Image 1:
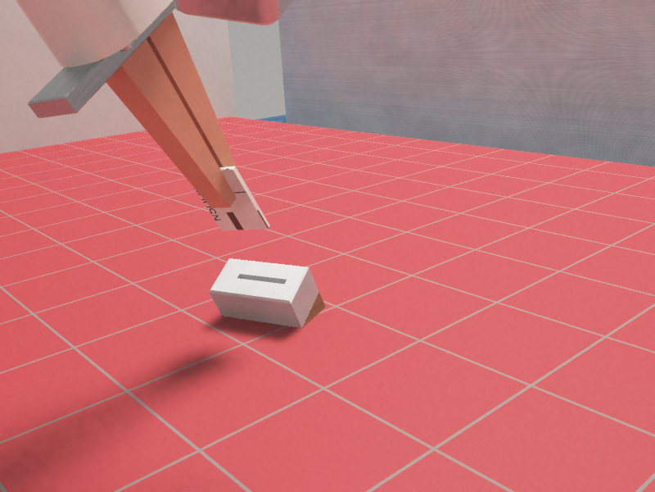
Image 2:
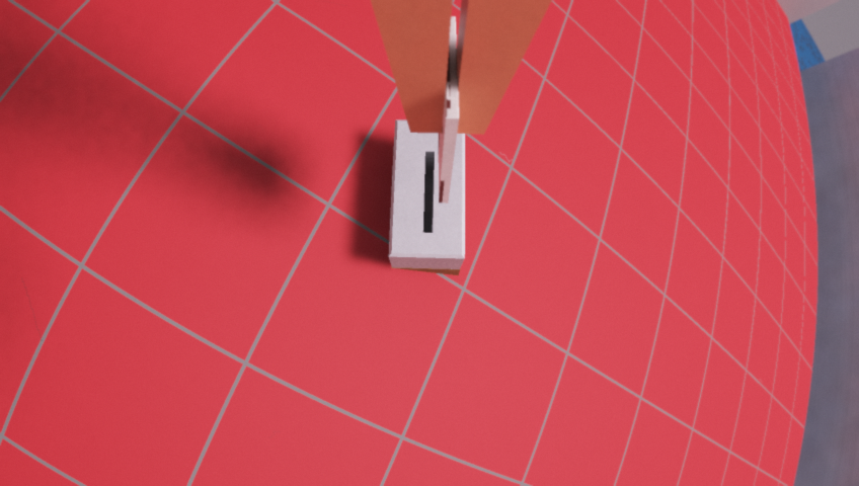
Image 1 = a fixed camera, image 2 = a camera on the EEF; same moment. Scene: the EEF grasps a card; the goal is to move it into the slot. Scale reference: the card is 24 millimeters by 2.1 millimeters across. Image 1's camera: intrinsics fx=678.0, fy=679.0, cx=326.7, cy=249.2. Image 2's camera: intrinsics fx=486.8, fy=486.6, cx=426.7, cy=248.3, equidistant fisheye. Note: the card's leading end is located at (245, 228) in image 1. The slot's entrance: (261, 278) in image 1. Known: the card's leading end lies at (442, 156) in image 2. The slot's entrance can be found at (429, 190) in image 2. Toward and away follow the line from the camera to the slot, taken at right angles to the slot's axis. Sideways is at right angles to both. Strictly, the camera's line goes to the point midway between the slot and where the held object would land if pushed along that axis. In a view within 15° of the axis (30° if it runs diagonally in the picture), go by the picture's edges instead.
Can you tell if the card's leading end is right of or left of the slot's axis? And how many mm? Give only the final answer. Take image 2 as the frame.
3 mm right
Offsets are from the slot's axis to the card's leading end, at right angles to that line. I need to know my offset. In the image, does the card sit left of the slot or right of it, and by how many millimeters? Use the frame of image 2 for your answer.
Right of it, 3 mm
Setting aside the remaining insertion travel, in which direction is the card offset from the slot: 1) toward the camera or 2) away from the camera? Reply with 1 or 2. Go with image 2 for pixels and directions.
1
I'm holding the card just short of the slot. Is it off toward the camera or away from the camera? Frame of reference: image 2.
It's off toward the camera.
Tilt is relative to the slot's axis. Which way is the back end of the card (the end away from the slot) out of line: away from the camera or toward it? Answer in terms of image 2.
Away from the camera
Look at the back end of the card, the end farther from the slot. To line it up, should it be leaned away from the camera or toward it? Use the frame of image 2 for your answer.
Toward it
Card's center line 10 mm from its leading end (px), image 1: (234, 211)
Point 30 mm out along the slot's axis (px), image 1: (238, 231)
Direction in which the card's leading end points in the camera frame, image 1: [0.37, 0.69, 0.62]
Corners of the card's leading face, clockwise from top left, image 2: (438, 113), (446, 113), (448, 203), (438, 203)
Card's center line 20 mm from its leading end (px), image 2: (447, 103)
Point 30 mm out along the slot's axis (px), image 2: (431, 147)
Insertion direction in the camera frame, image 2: [-0.01, 0.21, 0.98]
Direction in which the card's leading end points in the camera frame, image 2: [-0.02, 0.34, 0.94]
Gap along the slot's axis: 29 mm
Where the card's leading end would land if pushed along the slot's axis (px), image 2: (438, 196)
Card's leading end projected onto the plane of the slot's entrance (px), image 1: (267, 274)
